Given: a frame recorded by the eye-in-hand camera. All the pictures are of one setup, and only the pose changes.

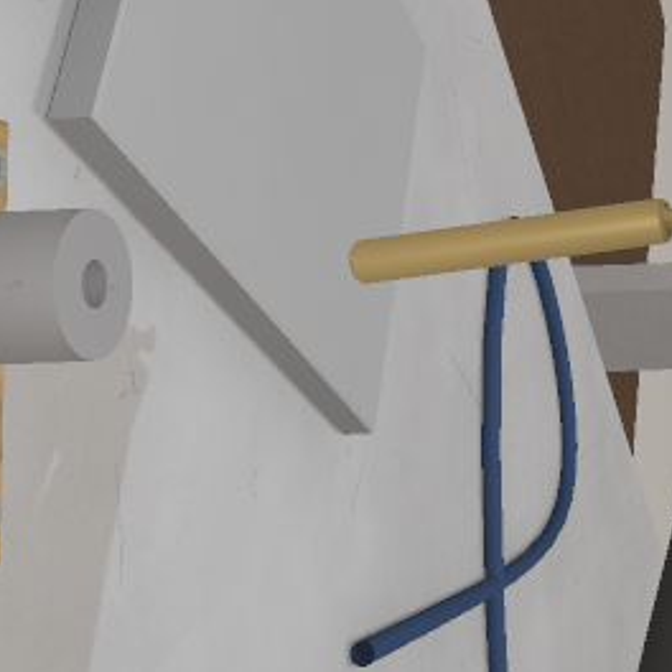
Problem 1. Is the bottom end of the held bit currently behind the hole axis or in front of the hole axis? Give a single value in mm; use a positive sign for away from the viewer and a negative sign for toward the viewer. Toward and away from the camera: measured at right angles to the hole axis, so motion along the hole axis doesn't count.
-2.3
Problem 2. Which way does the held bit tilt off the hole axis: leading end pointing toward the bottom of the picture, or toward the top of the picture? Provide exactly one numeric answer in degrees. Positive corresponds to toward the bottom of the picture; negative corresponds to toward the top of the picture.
5
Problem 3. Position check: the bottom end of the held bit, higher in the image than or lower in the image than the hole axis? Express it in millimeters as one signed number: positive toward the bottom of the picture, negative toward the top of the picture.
-1.0
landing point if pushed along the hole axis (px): [81, 274]
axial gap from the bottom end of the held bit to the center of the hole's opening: 24.9 mm

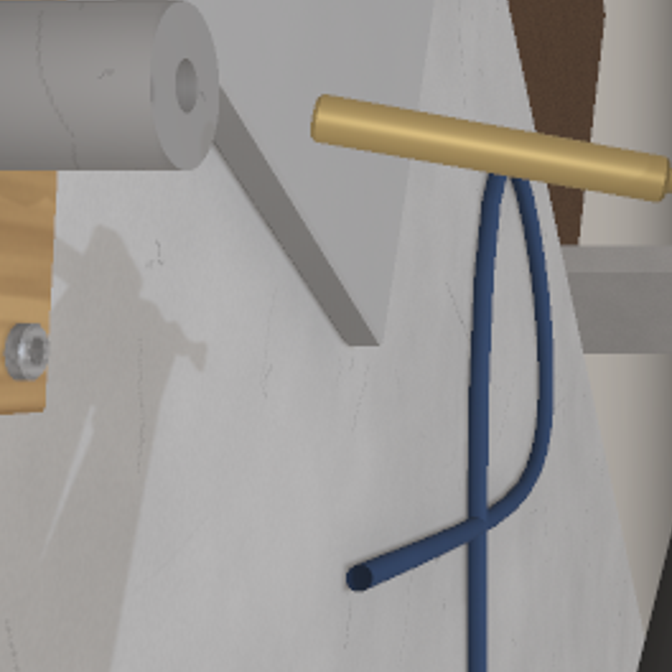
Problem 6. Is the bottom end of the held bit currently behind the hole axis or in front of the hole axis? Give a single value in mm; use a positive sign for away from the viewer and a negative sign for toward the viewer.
-3.4
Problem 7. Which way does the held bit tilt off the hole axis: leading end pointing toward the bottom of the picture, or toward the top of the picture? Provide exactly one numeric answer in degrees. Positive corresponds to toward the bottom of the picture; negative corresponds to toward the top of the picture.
-11
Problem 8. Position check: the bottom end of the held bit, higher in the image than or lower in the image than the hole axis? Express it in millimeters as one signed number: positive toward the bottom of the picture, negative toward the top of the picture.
2.5
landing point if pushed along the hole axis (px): [169, 117]
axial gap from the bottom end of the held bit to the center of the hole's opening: 11.4 mm

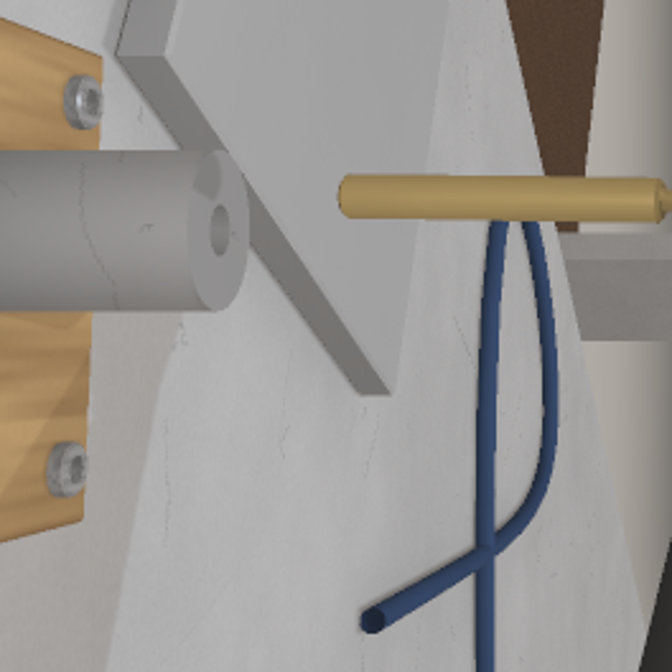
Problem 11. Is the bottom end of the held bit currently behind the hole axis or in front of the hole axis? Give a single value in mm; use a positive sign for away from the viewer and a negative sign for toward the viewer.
2.7
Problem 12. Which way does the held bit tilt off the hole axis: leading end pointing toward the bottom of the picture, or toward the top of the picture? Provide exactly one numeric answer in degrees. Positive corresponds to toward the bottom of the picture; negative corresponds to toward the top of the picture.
-1
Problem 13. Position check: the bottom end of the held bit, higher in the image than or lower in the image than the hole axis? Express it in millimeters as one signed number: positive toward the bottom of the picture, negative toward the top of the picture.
-3.0
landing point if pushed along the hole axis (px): [232, 195]
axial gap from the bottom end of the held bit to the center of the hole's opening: 9.8 mm

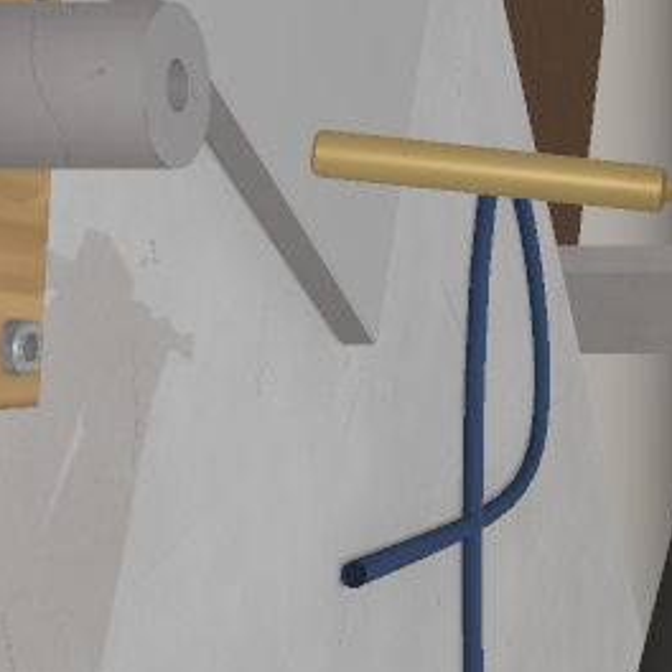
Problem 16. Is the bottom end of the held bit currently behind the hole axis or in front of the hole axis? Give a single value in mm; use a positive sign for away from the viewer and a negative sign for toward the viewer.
-2.5
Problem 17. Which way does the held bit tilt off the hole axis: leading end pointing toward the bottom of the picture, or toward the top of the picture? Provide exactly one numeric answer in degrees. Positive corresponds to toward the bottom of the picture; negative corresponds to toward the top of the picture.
-6
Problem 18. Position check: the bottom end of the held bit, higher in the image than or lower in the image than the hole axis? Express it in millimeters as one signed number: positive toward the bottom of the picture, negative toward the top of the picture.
5.5
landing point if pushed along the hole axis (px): [165, 152]
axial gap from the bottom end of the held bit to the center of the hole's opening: 12.0 mm

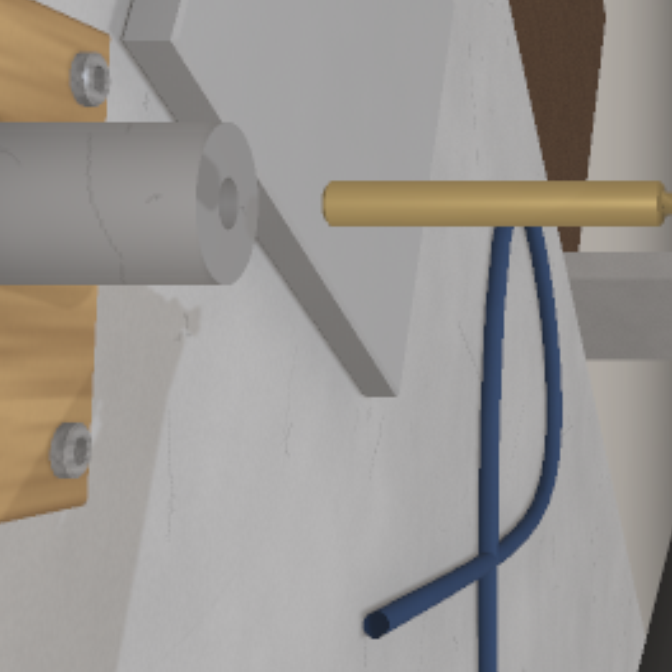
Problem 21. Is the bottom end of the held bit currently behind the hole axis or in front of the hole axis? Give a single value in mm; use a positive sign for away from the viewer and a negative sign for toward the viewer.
0.0
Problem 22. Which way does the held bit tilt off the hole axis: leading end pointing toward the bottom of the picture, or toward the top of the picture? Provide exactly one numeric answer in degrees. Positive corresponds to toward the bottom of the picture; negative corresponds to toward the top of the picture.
0
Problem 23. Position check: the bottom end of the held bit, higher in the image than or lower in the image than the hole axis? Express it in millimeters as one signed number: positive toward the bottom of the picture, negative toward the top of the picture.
0.0
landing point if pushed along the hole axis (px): [228, 203]
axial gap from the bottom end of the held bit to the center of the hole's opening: 8.3 mm

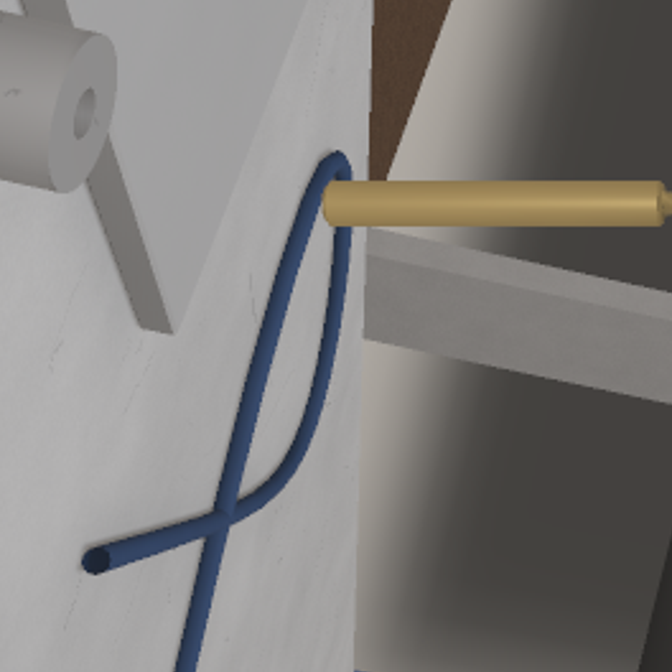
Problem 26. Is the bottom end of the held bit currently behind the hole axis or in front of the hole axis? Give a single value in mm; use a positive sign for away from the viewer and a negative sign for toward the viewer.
-2.2
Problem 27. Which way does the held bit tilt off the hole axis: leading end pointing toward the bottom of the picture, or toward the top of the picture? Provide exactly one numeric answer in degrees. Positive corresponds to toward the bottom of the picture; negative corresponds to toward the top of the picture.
13
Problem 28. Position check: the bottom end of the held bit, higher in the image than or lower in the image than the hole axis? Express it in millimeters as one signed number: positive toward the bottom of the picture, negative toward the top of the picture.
2.9
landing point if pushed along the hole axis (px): [66, 145]
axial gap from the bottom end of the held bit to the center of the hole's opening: 21.4 mm

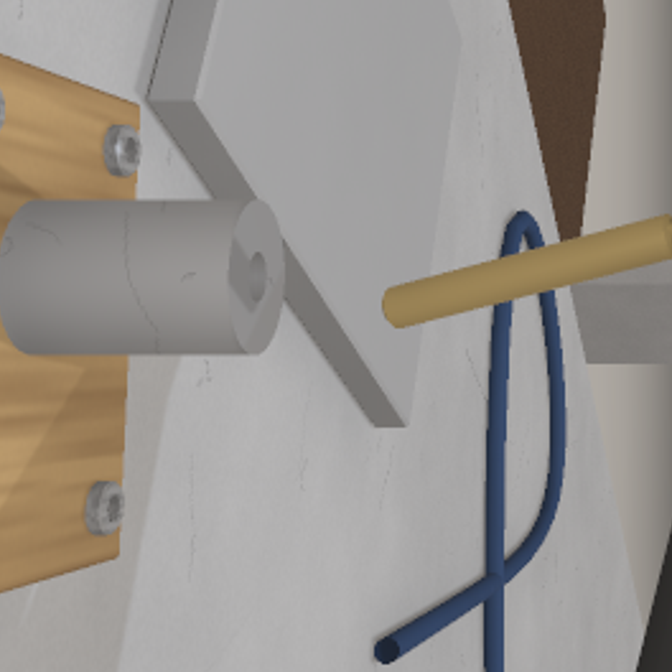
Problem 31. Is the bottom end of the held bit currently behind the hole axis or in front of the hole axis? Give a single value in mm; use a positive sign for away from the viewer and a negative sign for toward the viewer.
3.9
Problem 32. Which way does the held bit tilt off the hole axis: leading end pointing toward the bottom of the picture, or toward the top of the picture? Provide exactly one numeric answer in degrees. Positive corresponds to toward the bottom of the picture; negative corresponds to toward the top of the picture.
13
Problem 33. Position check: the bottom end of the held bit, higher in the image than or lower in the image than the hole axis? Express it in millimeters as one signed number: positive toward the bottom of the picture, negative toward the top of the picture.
2.8
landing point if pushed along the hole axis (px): [272, 308]
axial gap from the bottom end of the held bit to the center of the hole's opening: 10.8 mm

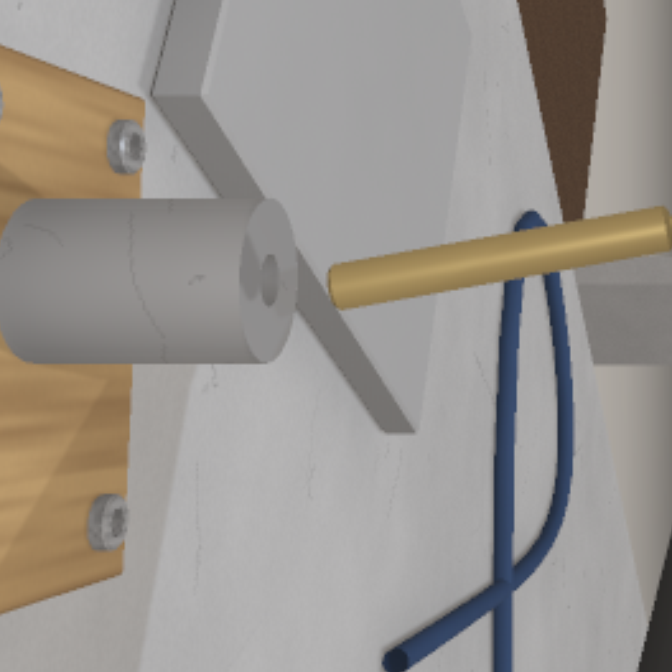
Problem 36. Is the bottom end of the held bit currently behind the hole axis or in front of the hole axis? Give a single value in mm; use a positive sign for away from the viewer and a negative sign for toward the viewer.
-1.4
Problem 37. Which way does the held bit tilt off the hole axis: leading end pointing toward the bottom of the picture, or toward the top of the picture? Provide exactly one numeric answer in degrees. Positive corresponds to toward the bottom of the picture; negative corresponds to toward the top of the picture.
10
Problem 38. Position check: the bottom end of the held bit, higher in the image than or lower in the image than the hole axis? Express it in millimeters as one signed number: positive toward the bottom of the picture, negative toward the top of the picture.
0.6
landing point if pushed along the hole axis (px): [263, 288]
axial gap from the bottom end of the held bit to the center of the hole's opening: 5.7 mm
